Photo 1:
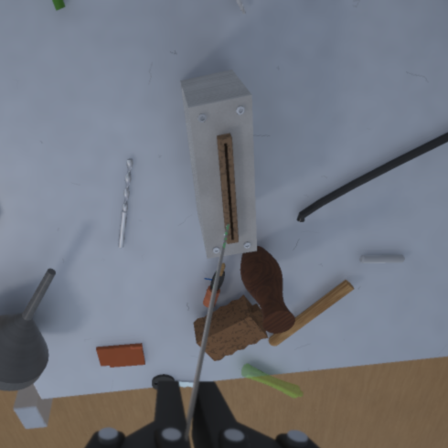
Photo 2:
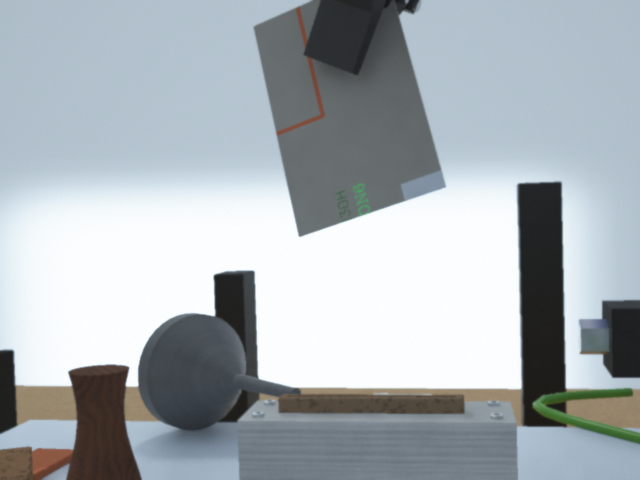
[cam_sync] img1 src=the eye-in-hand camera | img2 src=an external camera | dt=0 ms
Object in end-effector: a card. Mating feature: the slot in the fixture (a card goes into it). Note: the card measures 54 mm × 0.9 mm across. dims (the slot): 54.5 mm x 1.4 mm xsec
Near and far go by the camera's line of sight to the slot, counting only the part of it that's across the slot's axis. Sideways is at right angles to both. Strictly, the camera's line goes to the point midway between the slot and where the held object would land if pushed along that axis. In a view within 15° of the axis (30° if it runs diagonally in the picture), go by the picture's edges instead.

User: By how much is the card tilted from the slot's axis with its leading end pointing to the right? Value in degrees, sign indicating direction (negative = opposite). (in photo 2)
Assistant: 11.3

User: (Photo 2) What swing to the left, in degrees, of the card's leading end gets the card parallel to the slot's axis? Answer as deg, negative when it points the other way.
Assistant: 11.3

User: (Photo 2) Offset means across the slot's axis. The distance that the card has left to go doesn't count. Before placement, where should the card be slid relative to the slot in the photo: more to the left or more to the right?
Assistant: It should be slid more to the left.

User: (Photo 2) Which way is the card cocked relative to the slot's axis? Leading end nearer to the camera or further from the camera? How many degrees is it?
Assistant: Nearer, 19.6°

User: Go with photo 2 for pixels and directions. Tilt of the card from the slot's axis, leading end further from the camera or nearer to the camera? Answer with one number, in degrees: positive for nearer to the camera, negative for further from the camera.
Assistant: 19.6

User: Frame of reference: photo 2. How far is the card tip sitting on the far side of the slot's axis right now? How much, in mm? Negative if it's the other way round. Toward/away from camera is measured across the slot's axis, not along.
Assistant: 14.3

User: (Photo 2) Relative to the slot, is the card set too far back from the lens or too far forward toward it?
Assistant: Too far back from the lens, 14.3 mm.

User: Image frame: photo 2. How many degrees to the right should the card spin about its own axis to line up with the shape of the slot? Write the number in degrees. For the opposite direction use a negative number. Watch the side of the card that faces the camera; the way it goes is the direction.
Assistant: 12.3

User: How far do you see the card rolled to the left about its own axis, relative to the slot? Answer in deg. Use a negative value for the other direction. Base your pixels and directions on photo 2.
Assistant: 12.3

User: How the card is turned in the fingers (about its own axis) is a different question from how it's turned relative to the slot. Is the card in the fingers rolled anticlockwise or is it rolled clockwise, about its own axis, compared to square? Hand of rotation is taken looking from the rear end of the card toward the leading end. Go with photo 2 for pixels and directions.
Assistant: Anticlockwise

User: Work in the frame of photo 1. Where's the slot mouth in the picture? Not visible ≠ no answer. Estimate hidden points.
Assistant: x=229, y=195

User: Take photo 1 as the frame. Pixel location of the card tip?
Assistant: x=218, y=270

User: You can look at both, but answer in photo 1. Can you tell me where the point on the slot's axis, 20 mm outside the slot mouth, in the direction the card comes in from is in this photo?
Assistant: x=236, y=215

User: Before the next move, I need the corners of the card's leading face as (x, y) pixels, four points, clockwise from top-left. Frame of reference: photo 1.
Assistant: x=226, y=226, x=229, y=226, x=211, y=304, x=209, y=303

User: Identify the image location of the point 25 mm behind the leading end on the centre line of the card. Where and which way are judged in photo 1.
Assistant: x=207, y=324

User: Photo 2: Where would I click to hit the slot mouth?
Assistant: x=370, y=396

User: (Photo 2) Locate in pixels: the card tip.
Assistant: x=370, y=213

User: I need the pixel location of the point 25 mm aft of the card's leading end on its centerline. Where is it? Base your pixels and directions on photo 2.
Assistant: x=354, y=146

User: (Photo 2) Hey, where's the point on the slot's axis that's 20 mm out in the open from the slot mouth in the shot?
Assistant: x=368, y=334

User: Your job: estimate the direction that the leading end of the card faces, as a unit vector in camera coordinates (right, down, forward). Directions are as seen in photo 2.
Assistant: [0.21, 0.93, -0.31]

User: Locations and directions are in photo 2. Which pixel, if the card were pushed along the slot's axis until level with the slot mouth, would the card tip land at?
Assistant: x=375, y=386

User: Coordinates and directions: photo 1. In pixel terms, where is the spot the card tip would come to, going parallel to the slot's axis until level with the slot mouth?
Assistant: x=200, y=199
